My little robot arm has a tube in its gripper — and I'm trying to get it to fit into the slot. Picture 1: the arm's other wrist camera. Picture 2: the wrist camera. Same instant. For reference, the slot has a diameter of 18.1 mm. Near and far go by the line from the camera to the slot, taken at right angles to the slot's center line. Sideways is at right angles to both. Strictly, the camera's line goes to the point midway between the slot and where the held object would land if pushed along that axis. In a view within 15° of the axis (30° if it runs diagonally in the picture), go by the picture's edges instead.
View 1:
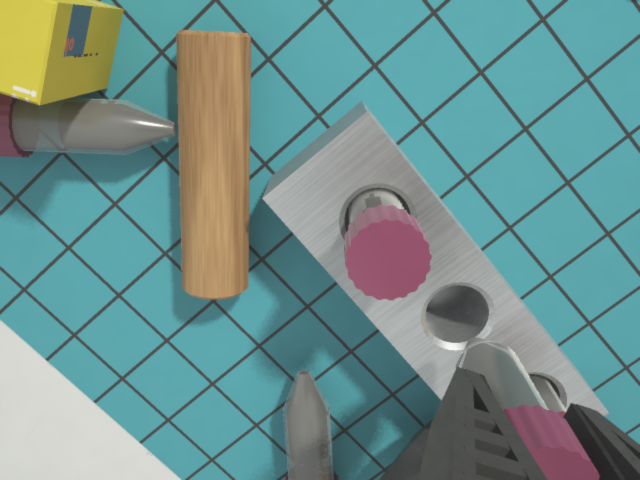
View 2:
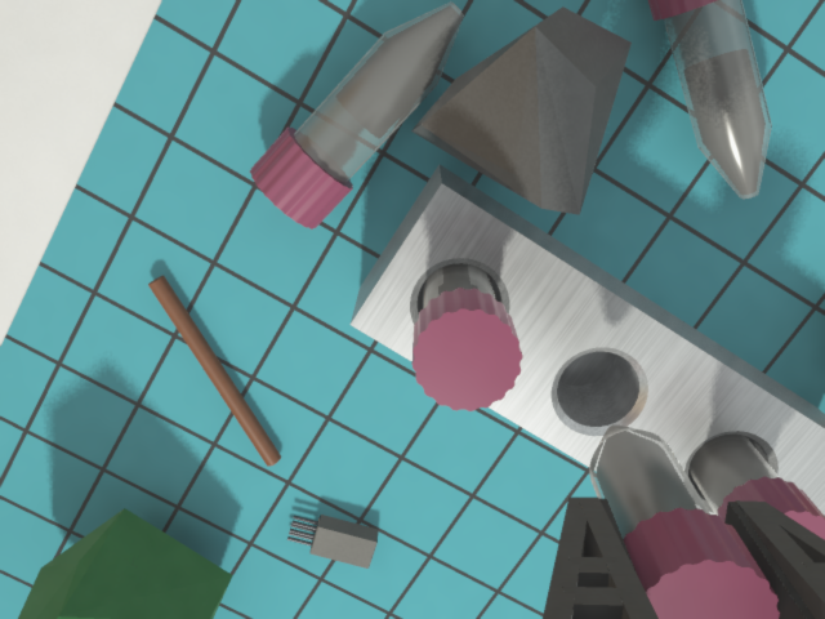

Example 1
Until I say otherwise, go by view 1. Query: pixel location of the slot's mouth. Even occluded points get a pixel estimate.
[458, 316]
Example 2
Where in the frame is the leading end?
[474, 344]
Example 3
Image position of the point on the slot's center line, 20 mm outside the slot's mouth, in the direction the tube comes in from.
[473, 350]
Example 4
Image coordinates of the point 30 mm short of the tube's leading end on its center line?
[505, 410]
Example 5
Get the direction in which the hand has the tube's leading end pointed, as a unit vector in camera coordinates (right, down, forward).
[0.01, -0.31, 0.95]
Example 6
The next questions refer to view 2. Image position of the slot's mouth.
[599, 392]
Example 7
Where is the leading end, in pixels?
[615, 433]
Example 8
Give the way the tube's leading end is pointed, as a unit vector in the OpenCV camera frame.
[0.01, -0.31, 0.95]
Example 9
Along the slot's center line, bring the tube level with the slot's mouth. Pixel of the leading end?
[597, 396]
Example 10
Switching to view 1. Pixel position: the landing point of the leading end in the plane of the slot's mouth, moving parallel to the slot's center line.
[460, 314]
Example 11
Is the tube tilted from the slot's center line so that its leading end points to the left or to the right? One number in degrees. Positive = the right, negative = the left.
0
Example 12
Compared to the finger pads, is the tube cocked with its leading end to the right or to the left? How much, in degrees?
0°
